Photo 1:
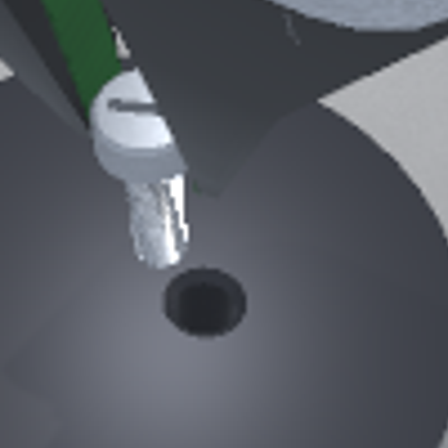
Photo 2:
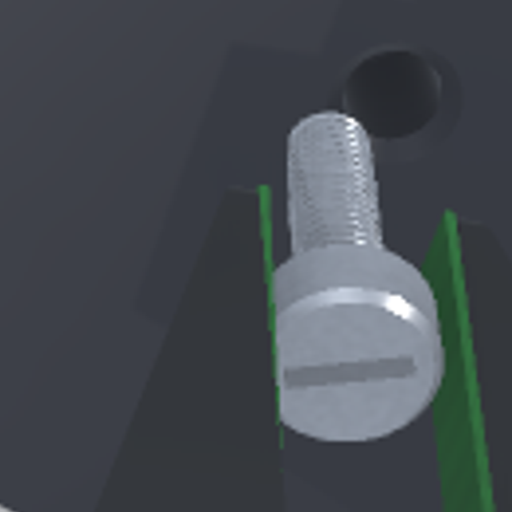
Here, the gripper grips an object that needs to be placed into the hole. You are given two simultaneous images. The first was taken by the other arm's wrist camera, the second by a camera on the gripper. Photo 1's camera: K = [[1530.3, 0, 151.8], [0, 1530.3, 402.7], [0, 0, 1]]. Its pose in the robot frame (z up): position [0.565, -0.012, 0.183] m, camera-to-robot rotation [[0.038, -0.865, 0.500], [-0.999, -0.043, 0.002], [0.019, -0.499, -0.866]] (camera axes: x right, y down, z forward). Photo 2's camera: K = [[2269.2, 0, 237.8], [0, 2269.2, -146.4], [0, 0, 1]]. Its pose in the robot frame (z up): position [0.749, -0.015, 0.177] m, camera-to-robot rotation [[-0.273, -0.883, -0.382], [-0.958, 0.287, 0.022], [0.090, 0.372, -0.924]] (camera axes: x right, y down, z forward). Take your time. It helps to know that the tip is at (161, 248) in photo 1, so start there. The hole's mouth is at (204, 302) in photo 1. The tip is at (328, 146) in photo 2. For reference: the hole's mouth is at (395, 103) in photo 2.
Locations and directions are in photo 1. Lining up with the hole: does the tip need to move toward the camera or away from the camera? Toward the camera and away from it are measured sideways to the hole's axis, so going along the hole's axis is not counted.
Toward

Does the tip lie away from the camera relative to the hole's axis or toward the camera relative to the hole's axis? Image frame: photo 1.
Away

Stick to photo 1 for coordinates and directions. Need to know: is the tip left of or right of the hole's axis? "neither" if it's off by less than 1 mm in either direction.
Left

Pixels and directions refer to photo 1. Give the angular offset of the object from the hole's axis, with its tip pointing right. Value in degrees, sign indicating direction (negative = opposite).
5
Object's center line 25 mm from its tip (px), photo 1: (145, 108)
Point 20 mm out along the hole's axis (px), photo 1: (213, 198)
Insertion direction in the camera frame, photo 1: [-0.02, 0.50, 0.87]
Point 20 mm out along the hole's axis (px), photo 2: (442, 249)
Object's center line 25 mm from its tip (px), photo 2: (349, 372)
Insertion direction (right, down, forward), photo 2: [-0.09, -0.37, 0.92]
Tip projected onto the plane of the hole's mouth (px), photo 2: (315, 97)
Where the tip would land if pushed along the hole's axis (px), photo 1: (159, 283)
